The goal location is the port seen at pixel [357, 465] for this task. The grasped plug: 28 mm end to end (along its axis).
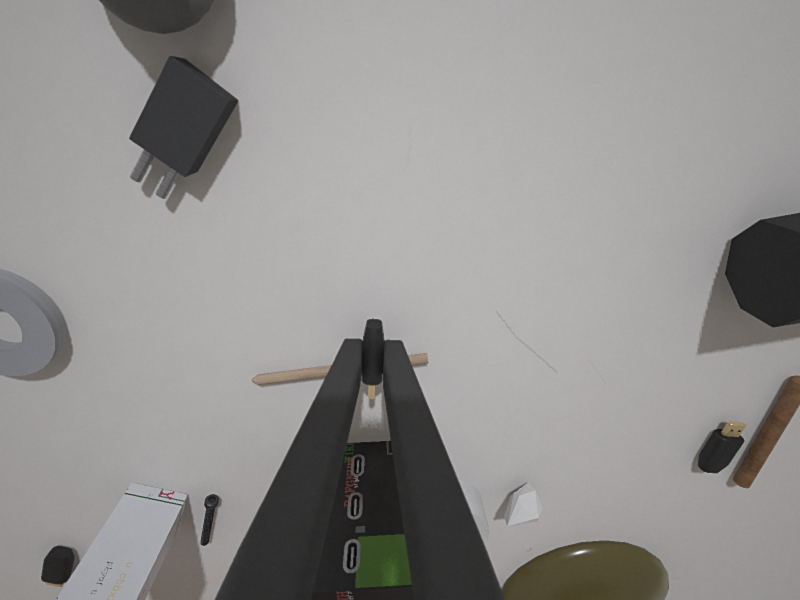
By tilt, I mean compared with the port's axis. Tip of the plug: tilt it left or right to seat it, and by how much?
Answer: Right by 6°
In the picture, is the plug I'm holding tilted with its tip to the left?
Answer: Yes
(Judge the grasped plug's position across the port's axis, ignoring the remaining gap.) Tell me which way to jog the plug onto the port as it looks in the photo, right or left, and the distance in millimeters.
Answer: Left, 8 millimeters
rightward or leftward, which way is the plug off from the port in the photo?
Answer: rightward
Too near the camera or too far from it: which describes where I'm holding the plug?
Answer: Too near the camera.
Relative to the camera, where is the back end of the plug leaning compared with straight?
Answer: Away from the camera
